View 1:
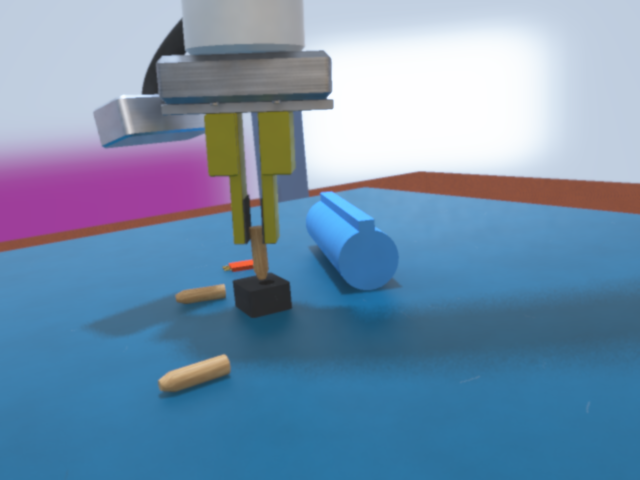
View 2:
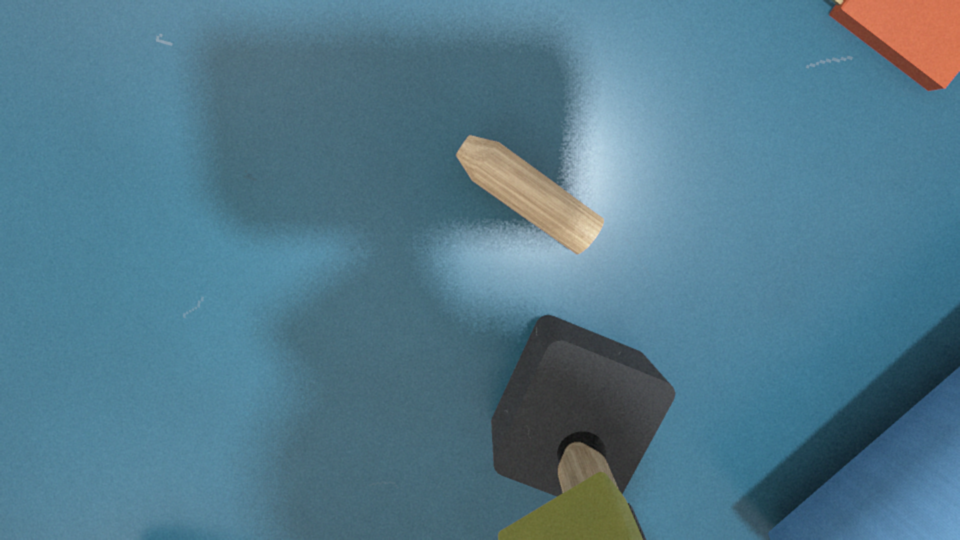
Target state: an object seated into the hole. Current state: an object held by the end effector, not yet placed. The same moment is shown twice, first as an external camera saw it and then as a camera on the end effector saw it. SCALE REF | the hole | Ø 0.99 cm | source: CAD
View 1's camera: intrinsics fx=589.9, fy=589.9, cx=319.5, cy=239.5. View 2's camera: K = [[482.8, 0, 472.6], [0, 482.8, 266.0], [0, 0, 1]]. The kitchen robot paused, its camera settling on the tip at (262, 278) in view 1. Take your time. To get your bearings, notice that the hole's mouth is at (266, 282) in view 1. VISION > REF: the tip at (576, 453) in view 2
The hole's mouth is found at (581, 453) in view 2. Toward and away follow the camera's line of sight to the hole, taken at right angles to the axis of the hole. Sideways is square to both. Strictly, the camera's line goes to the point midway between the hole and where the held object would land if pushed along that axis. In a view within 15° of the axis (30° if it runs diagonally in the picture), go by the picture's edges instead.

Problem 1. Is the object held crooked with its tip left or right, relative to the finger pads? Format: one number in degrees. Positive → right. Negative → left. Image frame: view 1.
2.7
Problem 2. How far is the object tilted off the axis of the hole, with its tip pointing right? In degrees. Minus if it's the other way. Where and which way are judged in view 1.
0.0
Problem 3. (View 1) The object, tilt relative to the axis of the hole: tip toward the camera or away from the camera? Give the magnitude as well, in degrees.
0.0°
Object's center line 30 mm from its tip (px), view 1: (257, 230)
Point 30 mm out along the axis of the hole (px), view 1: (261, 234)
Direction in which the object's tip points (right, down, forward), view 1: [0.08, 0.97, 0.22]
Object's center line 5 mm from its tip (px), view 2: (582, 469)
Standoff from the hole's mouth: 2.9 mm
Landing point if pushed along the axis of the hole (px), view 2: (574, 444)
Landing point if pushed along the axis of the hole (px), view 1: (262, 282)
